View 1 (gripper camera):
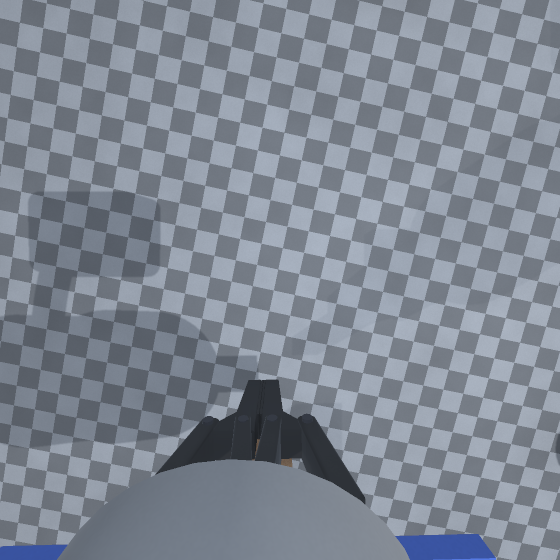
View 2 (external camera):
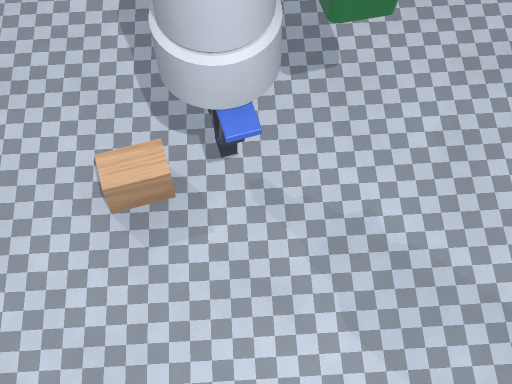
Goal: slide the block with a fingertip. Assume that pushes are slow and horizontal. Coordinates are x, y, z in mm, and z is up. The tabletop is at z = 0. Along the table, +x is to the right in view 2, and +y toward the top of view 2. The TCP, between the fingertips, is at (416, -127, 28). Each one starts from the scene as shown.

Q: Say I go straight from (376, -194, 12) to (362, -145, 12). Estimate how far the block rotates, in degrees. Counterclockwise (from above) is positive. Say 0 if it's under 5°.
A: 37

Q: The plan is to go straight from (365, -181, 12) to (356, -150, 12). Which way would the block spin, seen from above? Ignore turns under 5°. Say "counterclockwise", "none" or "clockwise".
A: counterclockwise

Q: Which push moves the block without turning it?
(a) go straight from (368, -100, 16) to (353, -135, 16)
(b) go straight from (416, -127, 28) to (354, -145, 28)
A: (b)

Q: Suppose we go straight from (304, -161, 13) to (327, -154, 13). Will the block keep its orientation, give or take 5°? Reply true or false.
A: true

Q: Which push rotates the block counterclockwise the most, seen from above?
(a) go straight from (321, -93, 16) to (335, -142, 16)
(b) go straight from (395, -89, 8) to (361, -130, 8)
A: (a)

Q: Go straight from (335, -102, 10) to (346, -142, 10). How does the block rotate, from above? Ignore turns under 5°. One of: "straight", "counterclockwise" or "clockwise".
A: straight

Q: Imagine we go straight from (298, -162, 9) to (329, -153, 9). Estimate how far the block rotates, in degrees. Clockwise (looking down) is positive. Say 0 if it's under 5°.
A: 0

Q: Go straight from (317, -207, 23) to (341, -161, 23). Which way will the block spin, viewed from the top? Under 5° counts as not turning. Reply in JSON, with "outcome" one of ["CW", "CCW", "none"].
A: {"outcome": "CW"}
